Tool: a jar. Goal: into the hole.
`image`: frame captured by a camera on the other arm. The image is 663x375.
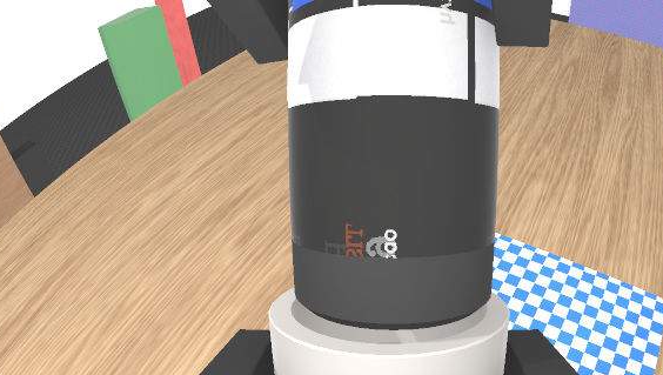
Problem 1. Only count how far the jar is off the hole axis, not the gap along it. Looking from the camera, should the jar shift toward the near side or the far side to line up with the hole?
Far side
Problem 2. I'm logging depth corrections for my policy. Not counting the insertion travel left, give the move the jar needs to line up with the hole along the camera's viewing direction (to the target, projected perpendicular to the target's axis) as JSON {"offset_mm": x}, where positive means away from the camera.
{"offset_mm": 1.2}
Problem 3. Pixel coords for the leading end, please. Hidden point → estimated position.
(393, 295)
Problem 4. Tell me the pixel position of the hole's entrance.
(389, 302)
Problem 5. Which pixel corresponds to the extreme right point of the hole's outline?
(485, 302)
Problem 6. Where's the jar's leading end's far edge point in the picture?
(392, 272)
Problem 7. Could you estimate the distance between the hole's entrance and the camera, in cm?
10.2 cm
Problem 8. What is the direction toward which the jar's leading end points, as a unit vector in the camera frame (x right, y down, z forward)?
[0.00, 0.96, 0.29]
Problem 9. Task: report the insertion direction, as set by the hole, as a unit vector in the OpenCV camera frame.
[0.00, 0.96, 0.29]
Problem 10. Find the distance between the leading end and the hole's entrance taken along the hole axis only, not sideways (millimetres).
2.1
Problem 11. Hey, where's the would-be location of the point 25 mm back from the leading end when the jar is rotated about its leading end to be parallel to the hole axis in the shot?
(393, 181)
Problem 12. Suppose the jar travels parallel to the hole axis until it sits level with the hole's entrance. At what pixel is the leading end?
(393, 304)
